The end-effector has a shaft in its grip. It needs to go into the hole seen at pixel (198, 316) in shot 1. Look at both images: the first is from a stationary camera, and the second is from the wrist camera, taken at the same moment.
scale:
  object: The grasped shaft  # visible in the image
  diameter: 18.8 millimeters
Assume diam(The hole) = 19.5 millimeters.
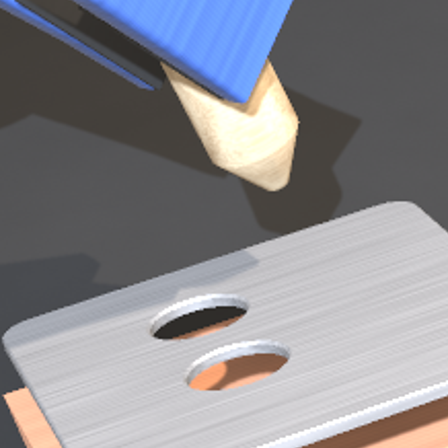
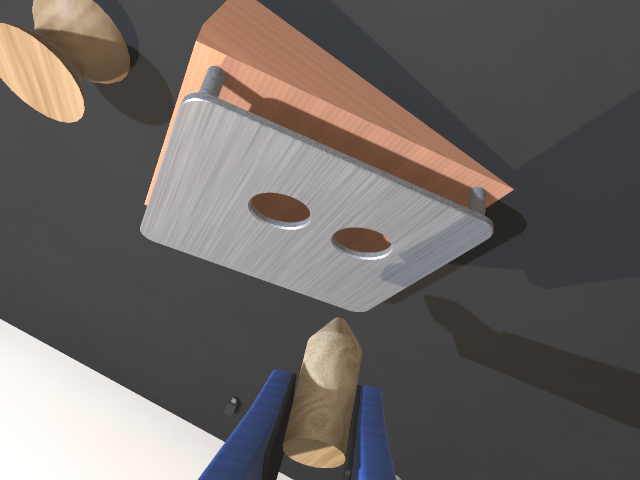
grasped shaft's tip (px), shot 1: (277, 183)
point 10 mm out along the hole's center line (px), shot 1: (186, 270)
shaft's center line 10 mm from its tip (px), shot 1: (257, 143)
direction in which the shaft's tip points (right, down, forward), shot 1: [0.34, 0.81, 0.49]
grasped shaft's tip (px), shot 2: (339, 321)
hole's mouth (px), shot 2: (361, 244)
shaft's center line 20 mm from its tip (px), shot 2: (330, 370)
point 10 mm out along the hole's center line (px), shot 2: (357, 270)
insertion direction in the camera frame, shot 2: [0.18, -0.85, 0.49]
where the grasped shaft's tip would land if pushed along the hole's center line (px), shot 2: (348, 274)
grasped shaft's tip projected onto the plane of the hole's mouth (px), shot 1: (299, 270)
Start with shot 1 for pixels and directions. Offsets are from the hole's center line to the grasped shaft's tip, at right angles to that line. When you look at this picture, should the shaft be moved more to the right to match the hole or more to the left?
left
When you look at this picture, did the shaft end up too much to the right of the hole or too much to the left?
right
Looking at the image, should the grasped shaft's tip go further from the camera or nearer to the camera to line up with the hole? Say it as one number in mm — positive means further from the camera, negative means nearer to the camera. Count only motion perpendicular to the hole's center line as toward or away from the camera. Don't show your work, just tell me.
-10.4
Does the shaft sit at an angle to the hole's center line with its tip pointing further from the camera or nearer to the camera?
further
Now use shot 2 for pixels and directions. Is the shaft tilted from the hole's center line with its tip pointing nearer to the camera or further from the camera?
further
